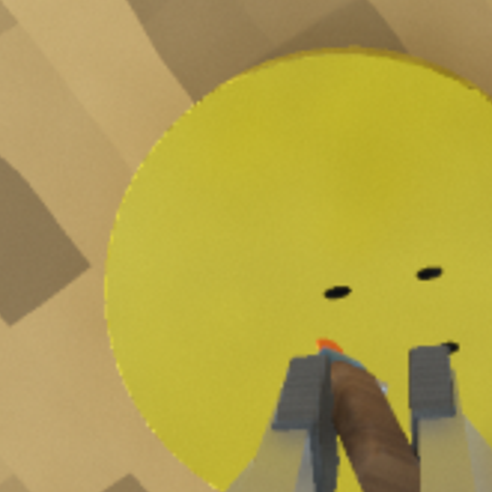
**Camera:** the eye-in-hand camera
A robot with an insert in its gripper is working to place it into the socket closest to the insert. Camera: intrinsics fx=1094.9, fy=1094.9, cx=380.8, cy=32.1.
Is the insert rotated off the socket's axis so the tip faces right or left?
Left
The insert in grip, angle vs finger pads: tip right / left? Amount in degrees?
11° left
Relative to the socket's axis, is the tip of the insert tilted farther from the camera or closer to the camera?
Farther
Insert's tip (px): (329, 345)
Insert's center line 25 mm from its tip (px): (349, 389)
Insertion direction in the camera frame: [0.01, -0.08, 1.00]
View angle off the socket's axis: 18°
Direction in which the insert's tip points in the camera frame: [-0.16, 0.04, 0.99]
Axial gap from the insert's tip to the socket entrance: 26.6 mm
